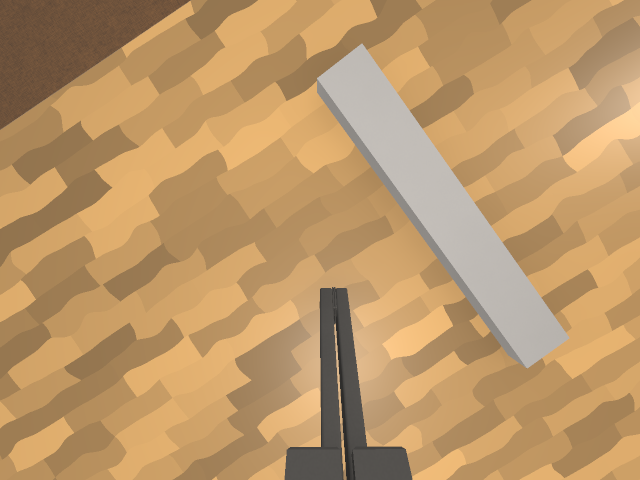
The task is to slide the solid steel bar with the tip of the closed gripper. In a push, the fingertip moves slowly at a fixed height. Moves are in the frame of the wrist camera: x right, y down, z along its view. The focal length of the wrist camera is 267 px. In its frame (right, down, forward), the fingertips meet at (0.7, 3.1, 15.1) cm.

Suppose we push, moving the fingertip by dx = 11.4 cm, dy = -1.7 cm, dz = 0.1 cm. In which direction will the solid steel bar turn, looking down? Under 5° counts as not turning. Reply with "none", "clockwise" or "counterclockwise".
counterclockwise

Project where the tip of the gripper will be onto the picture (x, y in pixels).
(534, 264)

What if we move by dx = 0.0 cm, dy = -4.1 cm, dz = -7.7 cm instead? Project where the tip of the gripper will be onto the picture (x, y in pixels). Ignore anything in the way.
(346, 203)

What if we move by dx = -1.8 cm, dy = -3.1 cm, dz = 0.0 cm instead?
(300, 240)
